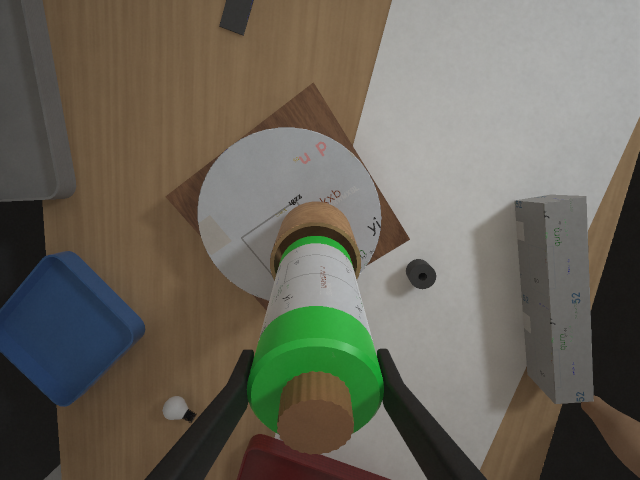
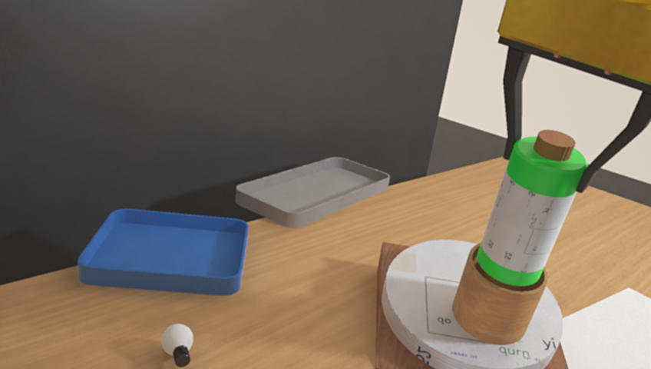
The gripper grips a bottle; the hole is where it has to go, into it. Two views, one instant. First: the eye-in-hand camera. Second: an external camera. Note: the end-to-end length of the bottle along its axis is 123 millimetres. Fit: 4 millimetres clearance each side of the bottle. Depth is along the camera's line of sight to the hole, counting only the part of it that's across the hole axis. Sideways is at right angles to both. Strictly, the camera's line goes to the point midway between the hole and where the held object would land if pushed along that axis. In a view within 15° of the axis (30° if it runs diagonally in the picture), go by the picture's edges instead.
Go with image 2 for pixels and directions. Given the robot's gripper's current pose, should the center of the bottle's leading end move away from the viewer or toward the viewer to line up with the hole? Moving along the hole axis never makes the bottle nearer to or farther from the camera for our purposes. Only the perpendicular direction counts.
away
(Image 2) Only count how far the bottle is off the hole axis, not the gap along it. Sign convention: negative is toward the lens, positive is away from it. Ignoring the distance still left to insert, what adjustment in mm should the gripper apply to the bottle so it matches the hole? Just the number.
1.9
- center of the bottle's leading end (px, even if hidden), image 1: (315, 268)
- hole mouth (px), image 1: (315, 265)
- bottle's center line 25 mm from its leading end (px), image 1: (315, 285)
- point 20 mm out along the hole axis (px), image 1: (315, 278)
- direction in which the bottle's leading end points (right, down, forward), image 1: [-0.01, -0.35, 0.94]
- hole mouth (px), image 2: (508, 265)
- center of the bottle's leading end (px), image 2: (507, 265)
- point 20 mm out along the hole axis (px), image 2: (515, 247)
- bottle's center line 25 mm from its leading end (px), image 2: (516, 242)
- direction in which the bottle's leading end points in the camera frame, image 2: [-0.11, 0.84, 0.54]
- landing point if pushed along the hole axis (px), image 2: (507, 267)
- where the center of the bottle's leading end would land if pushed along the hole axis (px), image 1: (315, 267)
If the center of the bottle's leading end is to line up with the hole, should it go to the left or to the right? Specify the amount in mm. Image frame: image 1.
0.2 mm left
